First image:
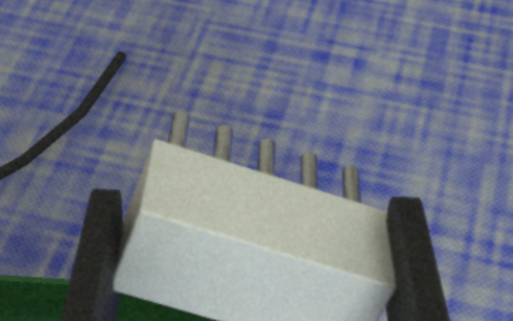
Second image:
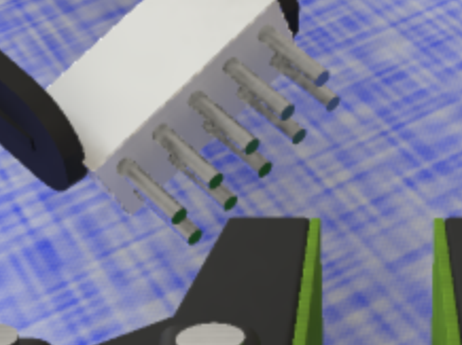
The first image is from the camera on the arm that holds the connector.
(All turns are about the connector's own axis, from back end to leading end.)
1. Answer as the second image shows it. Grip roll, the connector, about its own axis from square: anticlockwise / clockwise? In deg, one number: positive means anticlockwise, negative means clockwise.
18

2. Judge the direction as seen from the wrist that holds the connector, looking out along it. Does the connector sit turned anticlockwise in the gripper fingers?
No

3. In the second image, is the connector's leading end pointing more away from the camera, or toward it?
Toward
